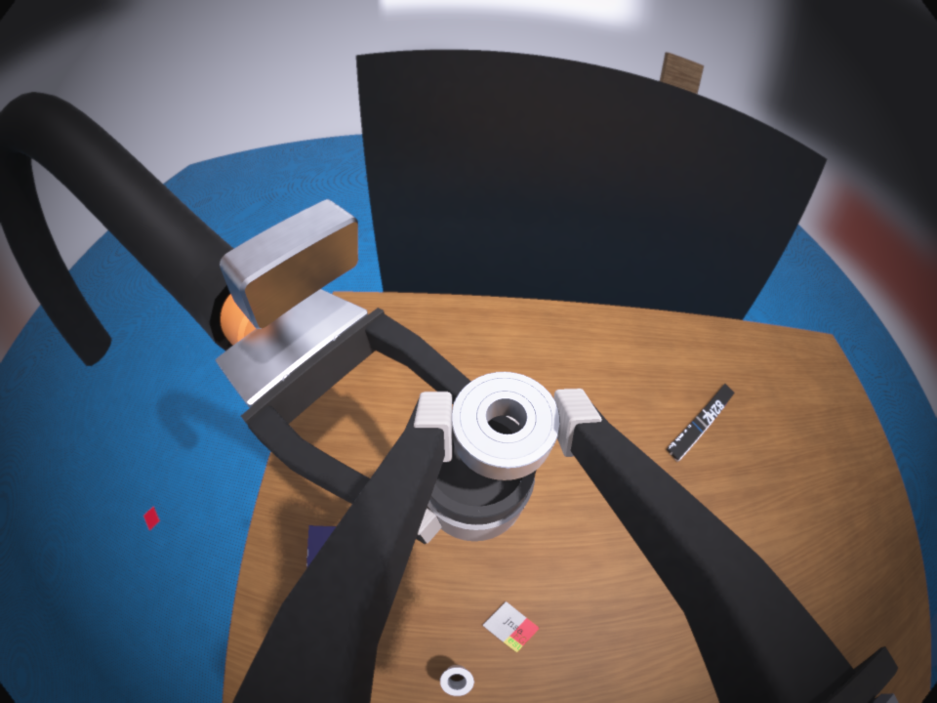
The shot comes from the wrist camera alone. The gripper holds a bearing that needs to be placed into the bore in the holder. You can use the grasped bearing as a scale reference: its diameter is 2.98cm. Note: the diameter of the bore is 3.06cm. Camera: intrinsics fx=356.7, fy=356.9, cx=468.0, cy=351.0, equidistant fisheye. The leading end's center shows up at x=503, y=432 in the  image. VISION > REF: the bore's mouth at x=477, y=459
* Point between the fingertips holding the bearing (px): x=503, y=409
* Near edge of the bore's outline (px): x=469, y=505
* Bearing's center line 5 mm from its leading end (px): x=504, y=424
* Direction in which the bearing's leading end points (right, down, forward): [-0.01, 0.63, 0.77]
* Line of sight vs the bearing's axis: 27°
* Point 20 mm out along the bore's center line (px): x=479, y=431
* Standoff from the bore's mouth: 1.13 cm
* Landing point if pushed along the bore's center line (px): x=500, y=447
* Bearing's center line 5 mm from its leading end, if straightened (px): x=504, y=424
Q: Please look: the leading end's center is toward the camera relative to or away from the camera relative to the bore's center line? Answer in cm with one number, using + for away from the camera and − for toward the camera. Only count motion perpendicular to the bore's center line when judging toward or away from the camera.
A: +0.52
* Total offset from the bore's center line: 0.84 cm
